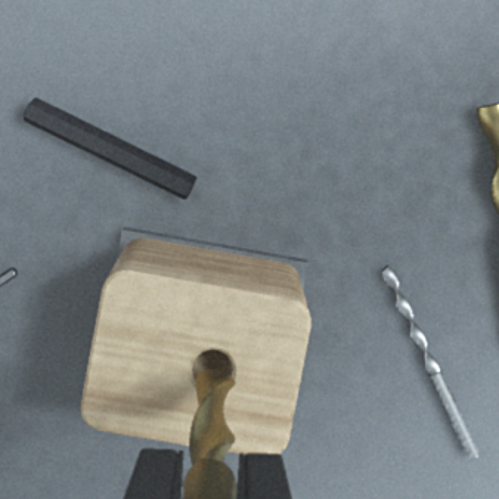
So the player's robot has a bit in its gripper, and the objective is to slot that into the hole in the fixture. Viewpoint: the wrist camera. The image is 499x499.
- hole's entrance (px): (212, 371)
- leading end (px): (216, 379)
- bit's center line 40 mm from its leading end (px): (210, 478)
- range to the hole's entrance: 19.2 cm
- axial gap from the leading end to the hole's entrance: 1.3 mm
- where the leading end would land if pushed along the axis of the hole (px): (216, 376)
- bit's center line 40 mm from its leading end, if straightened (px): (210, 478)
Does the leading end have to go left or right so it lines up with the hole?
left
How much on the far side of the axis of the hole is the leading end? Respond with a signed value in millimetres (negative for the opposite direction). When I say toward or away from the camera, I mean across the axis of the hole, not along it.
1.3
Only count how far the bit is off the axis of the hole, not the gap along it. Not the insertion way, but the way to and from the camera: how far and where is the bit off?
1.3 mm too far from the camera
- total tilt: 0 degrees
